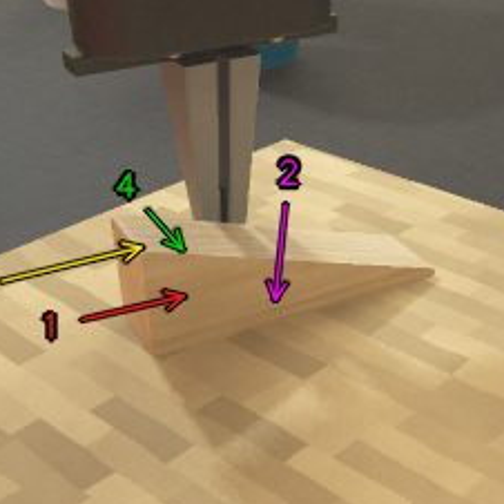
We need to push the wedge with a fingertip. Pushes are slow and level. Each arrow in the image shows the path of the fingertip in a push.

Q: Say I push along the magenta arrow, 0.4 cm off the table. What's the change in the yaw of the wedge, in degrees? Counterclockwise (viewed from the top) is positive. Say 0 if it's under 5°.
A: -24

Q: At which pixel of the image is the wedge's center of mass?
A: [242, 273]

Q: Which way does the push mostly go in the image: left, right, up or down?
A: down

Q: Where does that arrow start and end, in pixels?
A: From [285, 203] to [275, 299]
